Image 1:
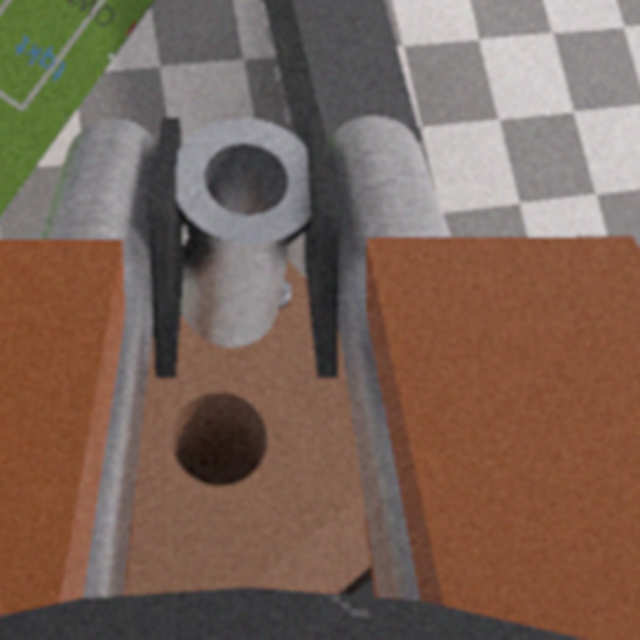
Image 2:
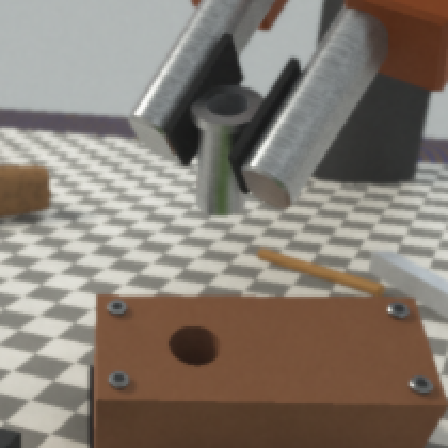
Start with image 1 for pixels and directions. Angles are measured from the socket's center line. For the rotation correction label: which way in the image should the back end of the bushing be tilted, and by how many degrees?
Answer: Left, 5.1°

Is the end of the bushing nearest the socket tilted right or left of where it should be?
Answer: left

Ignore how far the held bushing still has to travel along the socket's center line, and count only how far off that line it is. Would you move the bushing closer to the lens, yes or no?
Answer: No

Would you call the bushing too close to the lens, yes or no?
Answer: Yes

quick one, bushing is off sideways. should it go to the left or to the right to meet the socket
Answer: to the left

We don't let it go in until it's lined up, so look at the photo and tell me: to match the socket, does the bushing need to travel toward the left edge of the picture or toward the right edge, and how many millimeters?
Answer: Toward the left edge, 1.9 mm

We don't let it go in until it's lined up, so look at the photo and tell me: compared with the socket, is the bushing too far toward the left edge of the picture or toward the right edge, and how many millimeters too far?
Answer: Toward the right edge, 1.9 mm
